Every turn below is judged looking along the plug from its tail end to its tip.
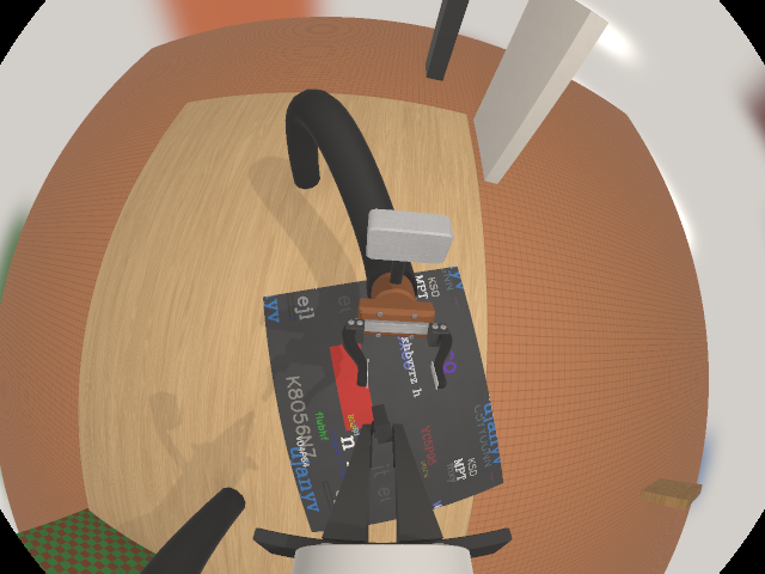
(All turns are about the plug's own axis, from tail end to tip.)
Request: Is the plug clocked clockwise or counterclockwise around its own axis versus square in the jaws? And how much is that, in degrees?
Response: Counterclockwise, 11°

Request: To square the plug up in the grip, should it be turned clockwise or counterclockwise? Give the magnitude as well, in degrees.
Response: Clockwise, 11°
